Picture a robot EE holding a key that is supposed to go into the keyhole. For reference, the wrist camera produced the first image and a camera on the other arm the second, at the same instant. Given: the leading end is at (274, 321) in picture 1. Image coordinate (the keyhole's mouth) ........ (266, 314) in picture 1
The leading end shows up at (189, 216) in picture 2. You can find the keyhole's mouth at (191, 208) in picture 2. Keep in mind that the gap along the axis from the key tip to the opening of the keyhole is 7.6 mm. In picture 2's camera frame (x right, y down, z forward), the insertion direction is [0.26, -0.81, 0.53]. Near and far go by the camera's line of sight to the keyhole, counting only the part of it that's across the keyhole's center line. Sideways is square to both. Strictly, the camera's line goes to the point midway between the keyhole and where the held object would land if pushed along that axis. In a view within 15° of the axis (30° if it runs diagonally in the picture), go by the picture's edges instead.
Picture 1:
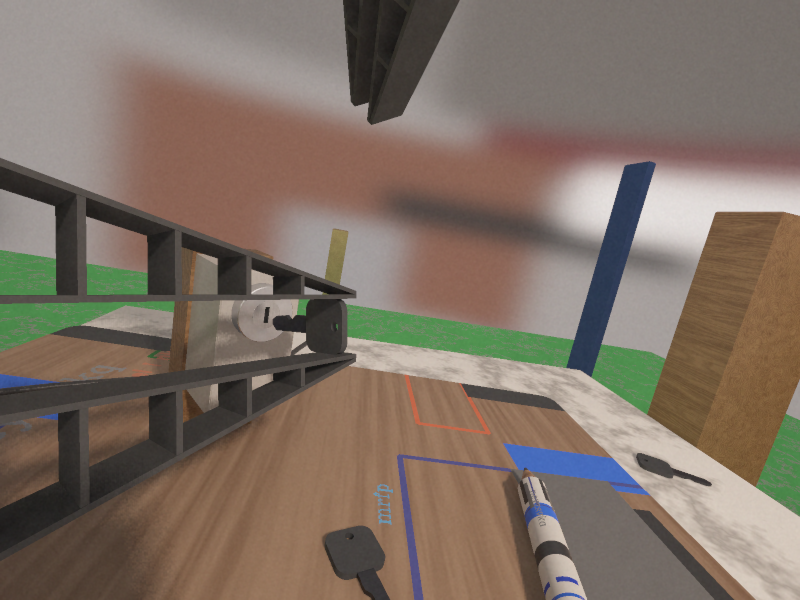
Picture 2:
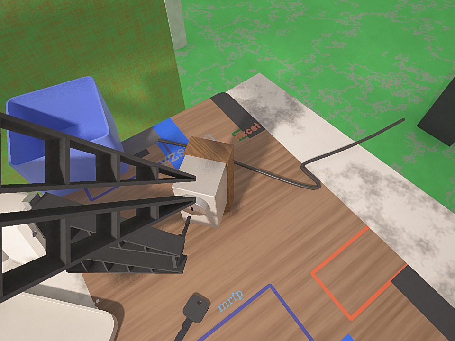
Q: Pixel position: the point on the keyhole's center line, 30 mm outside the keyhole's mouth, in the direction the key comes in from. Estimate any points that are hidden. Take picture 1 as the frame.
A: (298, 335)
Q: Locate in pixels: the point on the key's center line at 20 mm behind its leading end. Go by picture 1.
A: (301, 323)
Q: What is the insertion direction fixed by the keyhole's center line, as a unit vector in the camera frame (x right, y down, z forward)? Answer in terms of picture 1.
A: [-0.68, -0.27, 0.68]
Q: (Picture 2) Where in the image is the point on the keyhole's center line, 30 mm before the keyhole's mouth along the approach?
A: (180, 239)
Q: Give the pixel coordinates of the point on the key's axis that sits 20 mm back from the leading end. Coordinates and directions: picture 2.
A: (183, 234)
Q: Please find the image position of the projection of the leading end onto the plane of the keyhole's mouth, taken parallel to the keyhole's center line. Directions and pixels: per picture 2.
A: (192, 209)
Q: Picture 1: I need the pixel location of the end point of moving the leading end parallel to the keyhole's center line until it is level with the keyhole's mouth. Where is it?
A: (266, 316)
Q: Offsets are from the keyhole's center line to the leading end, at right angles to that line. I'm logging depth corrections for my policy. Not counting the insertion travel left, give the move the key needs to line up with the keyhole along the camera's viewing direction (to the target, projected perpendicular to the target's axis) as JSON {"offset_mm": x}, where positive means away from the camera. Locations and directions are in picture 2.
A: {"offset_mm": -0.7}
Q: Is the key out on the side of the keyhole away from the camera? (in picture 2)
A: Yes
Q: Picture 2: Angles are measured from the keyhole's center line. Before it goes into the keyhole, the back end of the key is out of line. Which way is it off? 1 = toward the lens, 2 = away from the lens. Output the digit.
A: 1
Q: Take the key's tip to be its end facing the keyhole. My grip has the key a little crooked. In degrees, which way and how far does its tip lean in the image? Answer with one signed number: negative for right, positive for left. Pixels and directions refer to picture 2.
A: 2°
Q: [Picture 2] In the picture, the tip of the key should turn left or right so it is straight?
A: right
